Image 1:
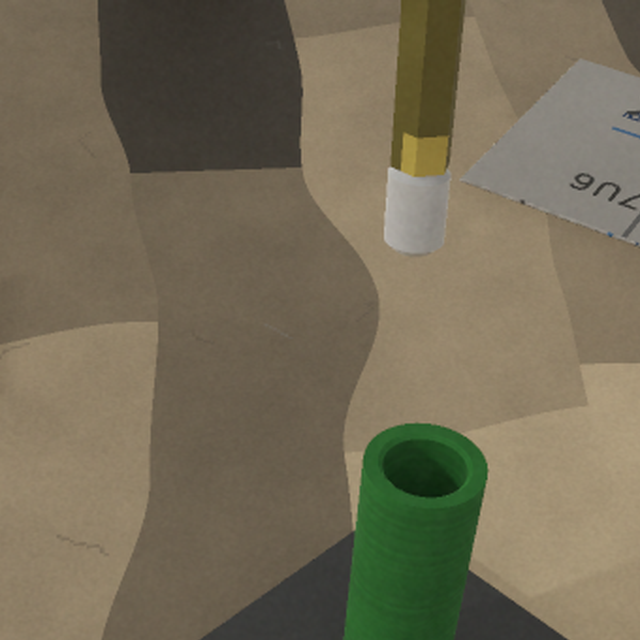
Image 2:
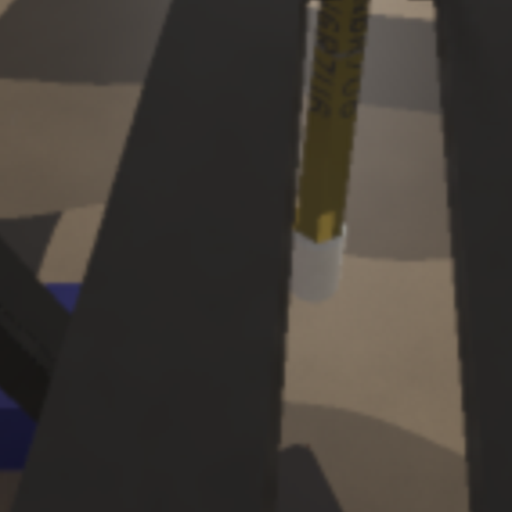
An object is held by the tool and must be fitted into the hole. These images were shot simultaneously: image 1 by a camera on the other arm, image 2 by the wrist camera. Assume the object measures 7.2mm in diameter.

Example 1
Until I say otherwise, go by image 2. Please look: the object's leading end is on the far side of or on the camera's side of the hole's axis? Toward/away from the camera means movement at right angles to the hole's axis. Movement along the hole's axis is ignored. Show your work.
Image 2: leading end at x=311, y=284, hole at x=207, y=405
Image 1: leading end at x=413, y=246, hole at x=425, y=464
Let g be the gap along the axis, d the offset away from image 2's camera, and s the offset to the right in image 2
s ≈ 14.2 mm
In image 2 it looks 11.7 mm out along the axis: 0.64 g + 0.77 d - 0.04 s = 11.7
In image 1 it looks 25.4 mm out along the axis: 0.74 g - 0.36 d + 0.56 s = 25.4
Solving: g = 22.3 mm, d = -2.6 mm
So: Camera's side
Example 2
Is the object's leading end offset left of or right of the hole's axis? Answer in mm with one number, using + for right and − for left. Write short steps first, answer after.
Leading end at x=311, y=284, hole at x=207, y=405
Gap along the axis ≈ 22.2 mm
Pushed straight in, it lands at x=311, y=414
Its miss has a component of 104.1 px right
Scale that way ≈ 7.32 px/mm
Offset = 104.1 / 7.32 = 14.2 mm
So: +14.2
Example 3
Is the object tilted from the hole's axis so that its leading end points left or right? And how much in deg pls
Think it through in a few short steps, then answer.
Leading end at x=311, y=284
30 mm back along its center line: x=333, y=95
If it were straight, that would be at x=311, y=94
The difference has a component of 21.9 px right
At about 7.88 px/mm, that's 21.9 / 7.88 = 2.8 mm
Its back end leans asin(2.8 / 30) = 5° that way, so its leading end points left
So: Left, 5°
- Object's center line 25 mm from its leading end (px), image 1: x=431, y=32
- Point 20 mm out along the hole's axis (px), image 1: x=446, y=333
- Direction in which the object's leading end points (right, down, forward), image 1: [-0.07, 0.75, 0.65]
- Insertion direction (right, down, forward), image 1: [-0.10, 0.69, 0.71]
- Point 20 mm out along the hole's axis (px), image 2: x=204, y=289
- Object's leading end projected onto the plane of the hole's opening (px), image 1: x=395, y=391
